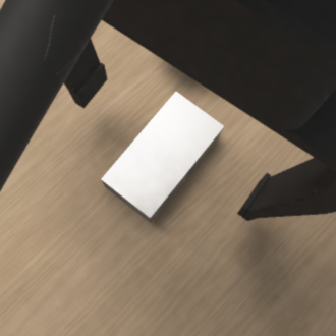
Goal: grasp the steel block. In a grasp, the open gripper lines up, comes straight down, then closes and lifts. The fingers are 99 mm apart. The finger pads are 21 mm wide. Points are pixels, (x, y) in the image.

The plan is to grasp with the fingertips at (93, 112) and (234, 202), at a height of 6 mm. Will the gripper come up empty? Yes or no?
No
